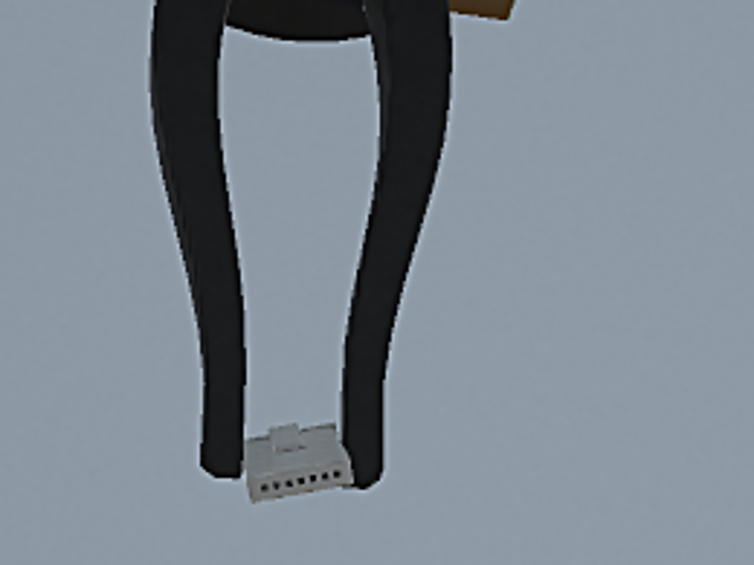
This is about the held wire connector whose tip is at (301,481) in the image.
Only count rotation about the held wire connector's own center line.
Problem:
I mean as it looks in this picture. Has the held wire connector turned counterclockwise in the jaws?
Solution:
yes
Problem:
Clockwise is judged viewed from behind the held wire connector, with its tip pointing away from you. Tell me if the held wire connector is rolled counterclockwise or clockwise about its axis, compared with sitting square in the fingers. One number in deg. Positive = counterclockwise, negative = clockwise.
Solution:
-16
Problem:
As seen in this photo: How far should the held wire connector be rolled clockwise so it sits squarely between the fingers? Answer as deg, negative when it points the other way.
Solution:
16
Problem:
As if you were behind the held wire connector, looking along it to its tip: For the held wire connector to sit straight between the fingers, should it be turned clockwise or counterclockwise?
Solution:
counterclockwise
